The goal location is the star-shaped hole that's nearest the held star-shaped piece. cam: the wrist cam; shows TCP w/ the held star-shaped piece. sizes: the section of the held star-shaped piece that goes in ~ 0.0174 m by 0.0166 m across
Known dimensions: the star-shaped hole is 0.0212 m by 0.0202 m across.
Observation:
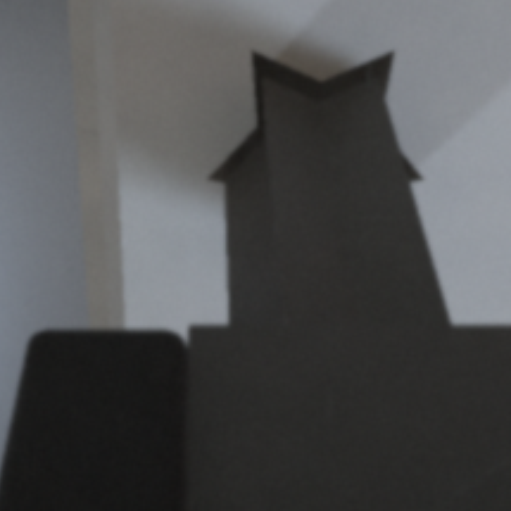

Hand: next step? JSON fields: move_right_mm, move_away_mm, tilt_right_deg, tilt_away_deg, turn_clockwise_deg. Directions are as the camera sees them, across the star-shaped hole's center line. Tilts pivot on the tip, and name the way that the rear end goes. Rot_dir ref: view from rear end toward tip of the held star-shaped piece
{"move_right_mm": 0.3, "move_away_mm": -0.5, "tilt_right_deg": 0, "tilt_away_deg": -2, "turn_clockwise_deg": 0}
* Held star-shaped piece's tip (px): [315, 153]
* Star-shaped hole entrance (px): [317, 145]
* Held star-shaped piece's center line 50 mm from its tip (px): [370, 477]
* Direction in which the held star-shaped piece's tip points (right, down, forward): [0.00, -0.64, 0.77]
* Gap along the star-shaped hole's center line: 0.04 cm
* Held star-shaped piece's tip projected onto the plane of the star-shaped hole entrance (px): [315, 151]
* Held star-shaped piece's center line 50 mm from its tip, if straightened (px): [370, 460]
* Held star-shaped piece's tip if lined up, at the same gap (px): [317, 147]
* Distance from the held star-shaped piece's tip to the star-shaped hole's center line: 0.06 cm
